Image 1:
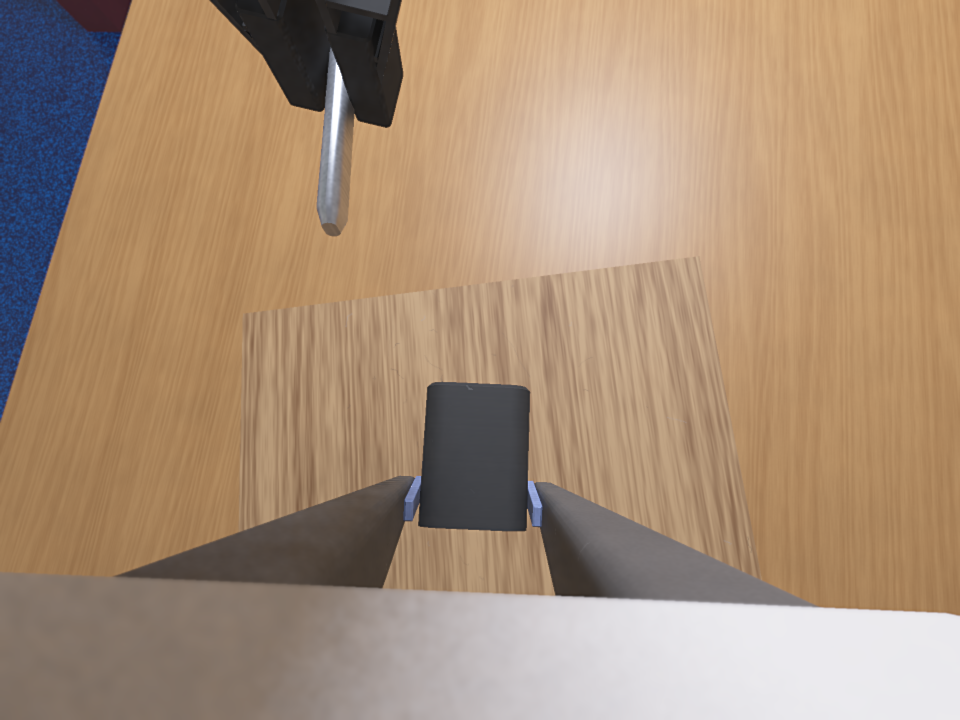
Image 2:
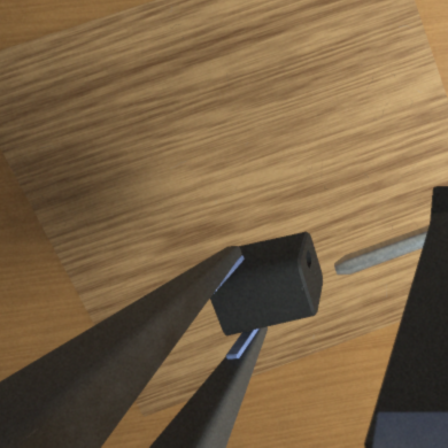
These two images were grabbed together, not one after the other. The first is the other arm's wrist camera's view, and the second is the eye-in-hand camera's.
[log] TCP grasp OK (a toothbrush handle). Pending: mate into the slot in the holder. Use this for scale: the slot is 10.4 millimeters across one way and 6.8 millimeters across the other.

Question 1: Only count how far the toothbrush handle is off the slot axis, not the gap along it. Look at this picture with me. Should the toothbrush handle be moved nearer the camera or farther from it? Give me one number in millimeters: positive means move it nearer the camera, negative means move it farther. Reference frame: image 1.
-59.6 mm
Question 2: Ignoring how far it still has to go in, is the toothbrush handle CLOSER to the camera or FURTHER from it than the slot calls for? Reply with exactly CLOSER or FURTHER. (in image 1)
CLOSER
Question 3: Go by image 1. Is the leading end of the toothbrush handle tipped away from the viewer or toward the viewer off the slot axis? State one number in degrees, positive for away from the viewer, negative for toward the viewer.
-8
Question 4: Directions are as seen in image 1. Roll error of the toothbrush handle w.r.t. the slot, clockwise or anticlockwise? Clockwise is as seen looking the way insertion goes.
Clockwise
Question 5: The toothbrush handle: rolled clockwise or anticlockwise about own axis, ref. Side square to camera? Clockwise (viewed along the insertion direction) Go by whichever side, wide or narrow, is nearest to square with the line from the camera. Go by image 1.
Clockwise
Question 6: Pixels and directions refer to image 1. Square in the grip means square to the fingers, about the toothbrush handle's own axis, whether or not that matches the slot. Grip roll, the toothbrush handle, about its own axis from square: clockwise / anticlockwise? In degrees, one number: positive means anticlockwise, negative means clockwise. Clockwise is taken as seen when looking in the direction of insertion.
-12
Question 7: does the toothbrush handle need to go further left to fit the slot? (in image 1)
no
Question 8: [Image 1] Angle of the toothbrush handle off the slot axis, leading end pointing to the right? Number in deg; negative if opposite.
3
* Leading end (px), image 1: (331, 229)
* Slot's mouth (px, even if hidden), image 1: (456, 390)
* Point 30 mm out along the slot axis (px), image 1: (461, 299)
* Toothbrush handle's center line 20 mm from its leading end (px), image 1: (336, 154)
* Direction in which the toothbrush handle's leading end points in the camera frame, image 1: [0.03, 0.93, -0.36]
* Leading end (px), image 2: (335, 268)
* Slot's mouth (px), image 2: (308, 259)
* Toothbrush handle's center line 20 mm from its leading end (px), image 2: (392, 248)
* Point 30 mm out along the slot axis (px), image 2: (372, 245)
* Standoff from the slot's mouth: 24.3 mm
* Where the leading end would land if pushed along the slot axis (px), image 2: (264, 285)
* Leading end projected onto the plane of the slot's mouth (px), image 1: (319, 338)
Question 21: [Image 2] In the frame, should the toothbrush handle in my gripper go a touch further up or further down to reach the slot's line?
up
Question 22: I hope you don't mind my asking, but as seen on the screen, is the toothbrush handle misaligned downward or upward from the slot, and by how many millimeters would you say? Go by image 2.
Downward, 6.1 mm
